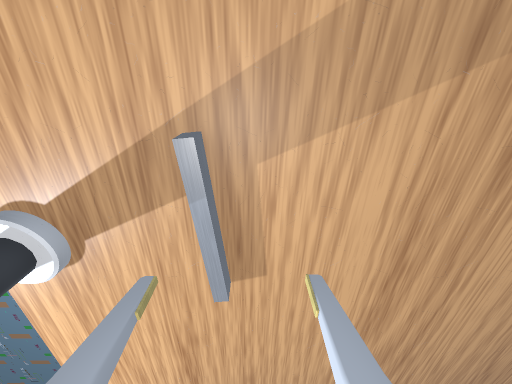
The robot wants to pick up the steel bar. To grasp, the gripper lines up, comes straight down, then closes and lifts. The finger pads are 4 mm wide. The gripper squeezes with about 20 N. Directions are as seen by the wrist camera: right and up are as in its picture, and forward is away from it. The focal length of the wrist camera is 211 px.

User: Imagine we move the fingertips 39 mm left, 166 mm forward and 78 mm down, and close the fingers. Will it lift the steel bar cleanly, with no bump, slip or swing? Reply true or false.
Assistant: false

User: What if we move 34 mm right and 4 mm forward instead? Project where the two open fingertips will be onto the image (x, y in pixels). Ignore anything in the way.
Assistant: [232, 274] and [372, 273]

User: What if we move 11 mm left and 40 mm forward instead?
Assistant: [168, 253] and [273, 252]

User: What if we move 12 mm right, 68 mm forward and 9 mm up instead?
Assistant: [212, 231] and [299, 231]

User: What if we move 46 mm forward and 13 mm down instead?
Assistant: [189, 269] and [289, 268]
